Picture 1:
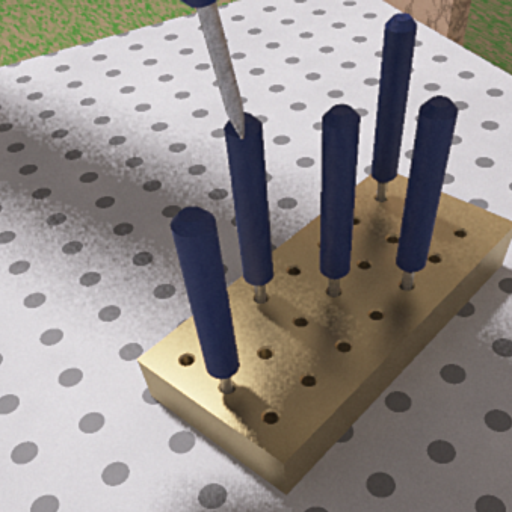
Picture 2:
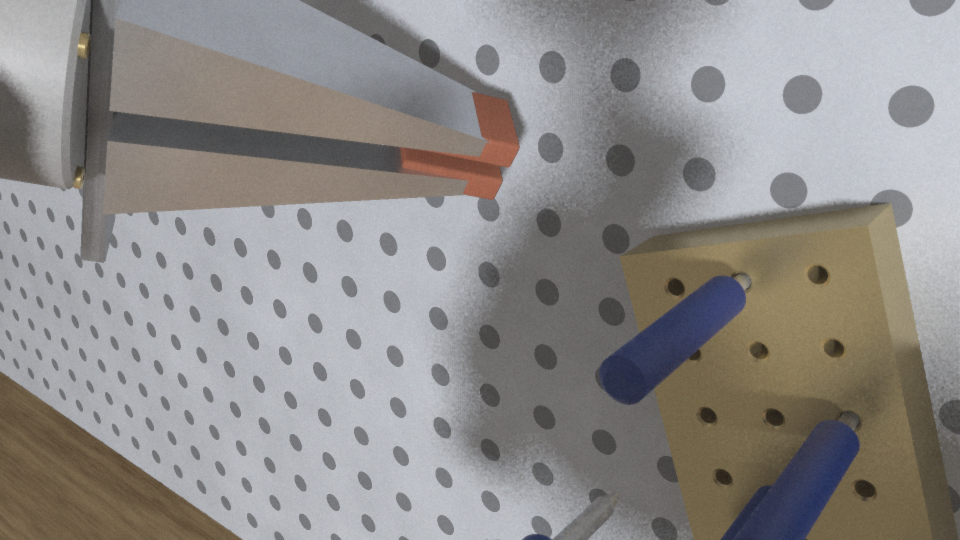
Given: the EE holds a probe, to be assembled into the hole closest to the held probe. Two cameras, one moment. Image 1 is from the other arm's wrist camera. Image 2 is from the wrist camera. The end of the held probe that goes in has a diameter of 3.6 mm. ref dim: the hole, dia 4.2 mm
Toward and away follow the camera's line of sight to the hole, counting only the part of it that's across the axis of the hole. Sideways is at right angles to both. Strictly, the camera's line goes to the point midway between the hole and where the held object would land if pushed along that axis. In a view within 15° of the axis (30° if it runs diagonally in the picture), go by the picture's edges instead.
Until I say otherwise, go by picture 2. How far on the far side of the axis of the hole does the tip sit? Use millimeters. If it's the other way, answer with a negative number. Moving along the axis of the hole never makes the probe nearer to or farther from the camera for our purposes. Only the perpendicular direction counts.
0.0
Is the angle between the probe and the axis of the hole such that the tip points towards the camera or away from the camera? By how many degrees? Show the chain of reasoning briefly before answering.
Tip at [617, 493]
10 mm back along its center line: [591, 519]
If it were straight, that would be at [586, 525]
The difference has a component of 6.8 px towards the camera
At about 4.18 px/mm, that's 6.8 / 4.18 = 1.6 mm
Its tail end leans asin(1.6 / 10) = 9° that way, so its tip points away from the camera
Answer: 9° away
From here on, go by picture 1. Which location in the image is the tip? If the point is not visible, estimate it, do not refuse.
[242, 138]
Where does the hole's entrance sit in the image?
[265, 352]
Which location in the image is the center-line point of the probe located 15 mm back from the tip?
[219, 55]
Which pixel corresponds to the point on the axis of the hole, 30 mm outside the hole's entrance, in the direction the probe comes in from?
[256, 271]
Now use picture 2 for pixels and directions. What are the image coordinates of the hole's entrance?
[757, 351]
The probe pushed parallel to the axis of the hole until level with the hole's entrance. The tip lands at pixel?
[757, 351]
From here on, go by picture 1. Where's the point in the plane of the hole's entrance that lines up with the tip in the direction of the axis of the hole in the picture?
[265, 352]
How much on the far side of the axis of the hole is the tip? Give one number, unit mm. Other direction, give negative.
0.0
